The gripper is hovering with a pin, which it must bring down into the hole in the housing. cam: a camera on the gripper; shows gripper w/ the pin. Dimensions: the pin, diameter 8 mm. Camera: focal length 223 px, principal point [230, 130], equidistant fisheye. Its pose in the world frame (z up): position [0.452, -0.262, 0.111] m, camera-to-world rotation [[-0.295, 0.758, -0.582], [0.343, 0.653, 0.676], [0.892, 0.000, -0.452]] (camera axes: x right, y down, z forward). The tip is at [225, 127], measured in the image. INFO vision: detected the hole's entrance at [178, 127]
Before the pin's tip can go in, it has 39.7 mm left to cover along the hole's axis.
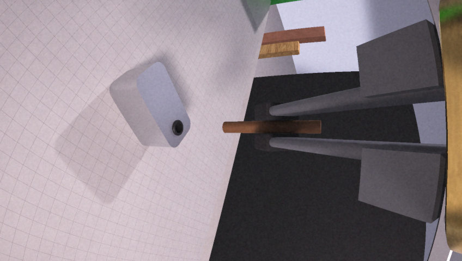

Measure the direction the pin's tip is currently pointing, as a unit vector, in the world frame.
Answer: [0.00, 0.00, -1.00]
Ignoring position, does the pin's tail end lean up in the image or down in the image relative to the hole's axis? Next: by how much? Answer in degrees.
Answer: 0.0°
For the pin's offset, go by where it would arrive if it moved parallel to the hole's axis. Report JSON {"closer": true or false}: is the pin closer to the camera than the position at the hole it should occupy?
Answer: {"closer": false}
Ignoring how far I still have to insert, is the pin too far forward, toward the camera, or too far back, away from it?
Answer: It's too far back.
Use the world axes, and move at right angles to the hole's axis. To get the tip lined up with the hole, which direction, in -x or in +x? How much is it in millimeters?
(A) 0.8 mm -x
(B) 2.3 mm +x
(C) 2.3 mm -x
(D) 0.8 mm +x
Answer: B
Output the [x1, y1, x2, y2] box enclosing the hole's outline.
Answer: [175, 122, 182, 133]
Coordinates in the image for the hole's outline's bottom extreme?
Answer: [178, 133]
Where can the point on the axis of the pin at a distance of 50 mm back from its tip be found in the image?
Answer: [295, 126]
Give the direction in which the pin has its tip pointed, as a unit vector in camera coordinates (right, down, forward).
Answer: [-0.89, 0.00, 0.45]
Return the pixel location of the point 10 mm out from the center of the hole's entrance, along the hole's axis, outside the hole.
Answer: [188, 127]
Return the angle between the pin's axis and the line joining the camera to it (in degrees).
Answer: 61.6°
